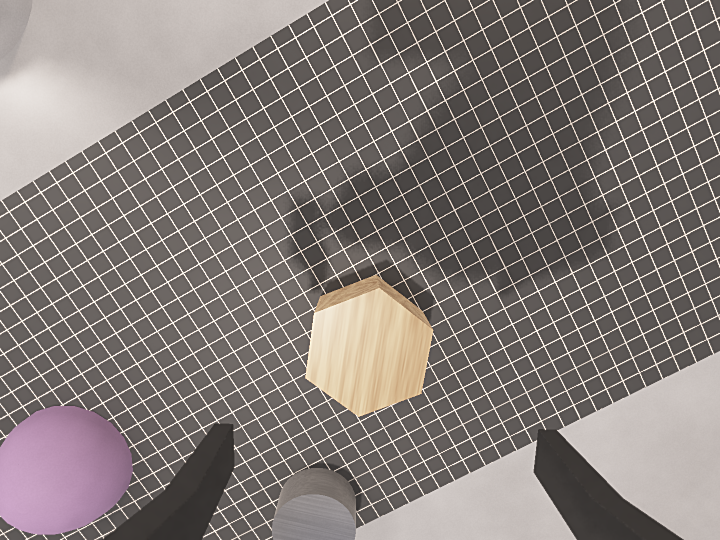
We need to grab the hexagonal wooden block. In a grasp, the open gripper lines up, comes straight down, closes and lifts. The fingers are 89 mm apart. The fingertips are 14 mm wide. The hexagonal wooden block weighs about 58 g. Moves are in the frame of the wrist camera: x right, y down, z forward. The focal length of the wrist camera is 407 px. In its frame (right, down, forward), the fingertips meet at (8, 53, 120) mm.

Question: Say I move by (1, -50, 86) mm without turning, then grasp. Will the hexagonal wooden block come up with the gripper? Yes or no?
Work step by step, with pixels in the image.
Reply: Open fingertips: (289, 272) and (465, 276)
Their height above the table: 19 mm
Way in: clear.
The fingers overlap it by 14 mm from their tips.
They meet a corner or a slope.
That's too steep for friction to hold.
Answer: No

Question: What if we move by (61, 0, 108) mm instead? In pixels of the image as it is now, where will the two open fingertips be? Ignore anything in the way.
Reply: (403, 362) and (561, 365)

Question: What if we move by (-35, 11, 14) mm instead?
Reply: (138, 461) and (410, 465)
